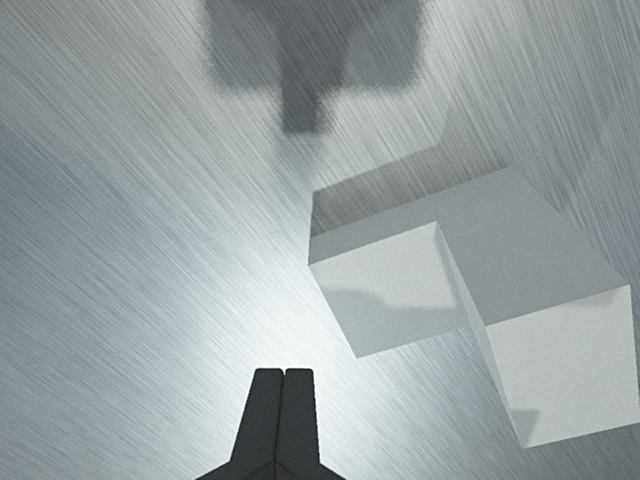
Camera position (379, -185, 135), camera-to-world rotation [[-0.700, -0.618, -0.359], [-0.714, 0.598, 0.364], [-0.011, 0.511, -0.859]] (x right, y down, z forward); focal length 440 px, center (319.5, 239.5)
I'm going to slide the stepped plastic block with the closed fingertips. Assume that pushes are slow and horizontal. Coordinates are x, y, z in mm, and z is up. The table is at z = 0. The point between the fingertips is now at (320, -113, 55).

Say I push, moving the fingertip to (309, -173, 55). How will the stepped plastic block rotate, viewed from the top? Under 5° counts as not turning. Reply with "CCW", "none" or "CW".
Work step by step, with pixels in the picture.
The push goes from (285, 386) to (504, 284).
In the picture, it goes mostly right.
The center of mass is at (474, 288). Projected to the push's height, it's at (508, 359).
The push's line passes above the center of mass.
Pushing right, above the center of mass, turns it clockwise.
Answer: CW

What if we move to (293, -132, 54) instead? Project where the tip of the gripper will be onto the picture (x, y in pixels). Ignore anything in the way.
(405, 399)

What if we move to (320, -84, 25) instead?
(234, 359)

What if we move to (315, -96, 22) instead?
(269, 341)
